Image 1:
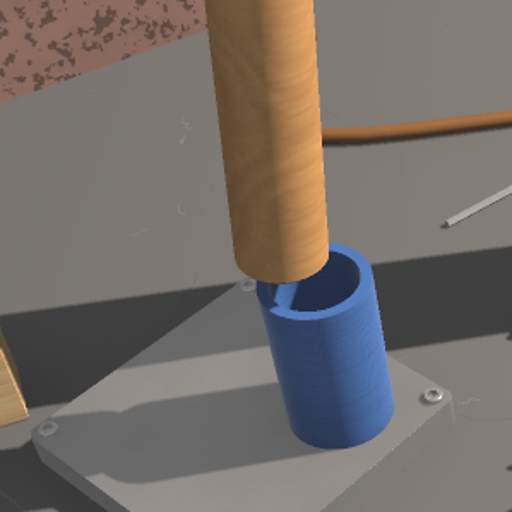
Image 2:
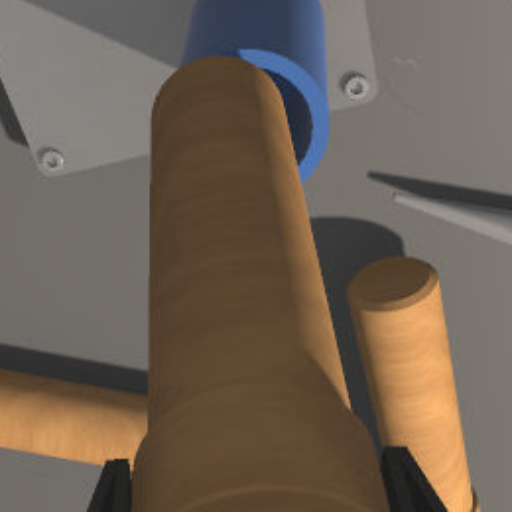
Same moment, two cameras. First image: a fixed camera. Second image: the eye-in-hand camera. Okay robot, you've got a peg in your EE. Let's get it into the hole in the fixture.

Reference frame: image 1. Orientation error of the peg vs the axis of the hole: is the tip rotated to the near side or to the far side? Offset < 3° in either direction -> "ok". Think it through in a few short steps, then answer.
If it were straight, the peg would be seen about 51° from end-on
It's seen about 53° from end-on
Its back end leans 53 - 51 = 2° to the far side, so its tip points to the near side
Final answer: ok
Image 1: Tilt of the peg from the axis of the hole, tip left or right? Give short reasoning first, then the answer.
Tip at [282, 259]
50 mm back along its center line: [269, 116]
If it were straight, that would be at [251, 122]
The difference has a component of 18.7 px right
At about 3.62 px/mm, that's 18.7 / 3.62 = 5.2 mm
Its back end leans asin(5.2 / 50) = 6° that way, so its tip points left
Final answer: Left
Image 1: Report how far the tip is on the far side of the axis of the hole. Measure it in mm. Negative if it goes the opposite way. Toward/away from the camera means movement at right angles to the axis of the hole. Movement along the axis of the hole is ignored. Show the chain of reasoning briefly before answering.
Image 1: tip at [282, 259], hole at [314, 280]
Image 2: tip at [217, 118], hole at [247, 130]
Let g be the gap along the axis, d the offset away from image 1's camera, and s the offset to the right in image 1
s ≈ -8.0 mm
In image 1 it looks 8.0 mm out along the axis: 0.77 g + 0.64 d + 0.01 s = 8.0
In image 2 it looks -2.0 mm out along the axis: 0.43 g - 0.86 d + 0.27 s = -2.0
Solving: g = 7.5 mm, d = 3.6 mm
Final answer: 3.6
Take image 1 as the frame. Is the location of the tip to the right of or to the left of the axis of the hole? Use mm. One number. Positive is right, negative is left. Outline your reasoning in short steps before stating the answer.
Tip at [282, 259], hole at [314, 280]
Gap along the axis ≈ 7.4 mm
Pushed straight in, it lands at [286, 278]
Its miss has a component of 26.5 px left
Scale that way ≈ 3.3 px/mm
Offset = 26.5 / 3.3 = 8.0 mm
Final answer: -8.0
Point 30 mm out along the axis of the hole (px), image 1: [298, 202]
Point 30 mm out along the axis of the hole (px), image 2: [241, 198]
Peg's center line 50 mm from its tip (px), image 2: [230, 246]
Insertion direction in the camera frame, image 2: [0.09, -0.68, 0.73]
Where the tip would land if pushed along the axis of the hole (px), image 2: [219, 103]
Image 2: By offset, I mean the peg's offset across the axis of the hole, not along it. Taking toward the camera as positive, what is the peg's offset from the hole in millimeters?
5.6 mm
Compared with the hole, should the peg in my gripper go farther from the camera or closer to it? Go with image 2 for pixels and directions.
It should go farther from the camera.
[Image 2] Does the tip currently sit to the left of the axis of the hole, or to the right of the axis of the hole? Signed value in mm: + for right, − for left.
-6.8
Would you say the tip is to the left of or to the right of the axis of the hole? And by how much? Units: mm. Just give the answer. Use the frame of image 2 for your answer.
Left, 6.8 mm
